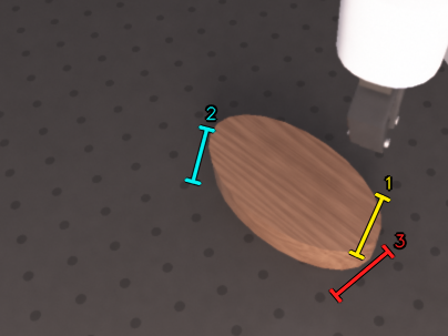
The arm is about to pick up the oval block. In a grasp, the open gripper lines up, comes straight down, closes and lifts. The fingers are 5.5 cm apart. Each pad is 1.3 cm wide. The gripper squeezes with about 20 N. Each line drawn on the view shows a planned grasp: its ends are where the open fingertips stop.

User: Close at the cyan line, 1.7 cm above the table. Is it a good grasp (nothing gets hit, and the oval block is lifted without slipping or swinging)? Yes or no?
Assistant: No
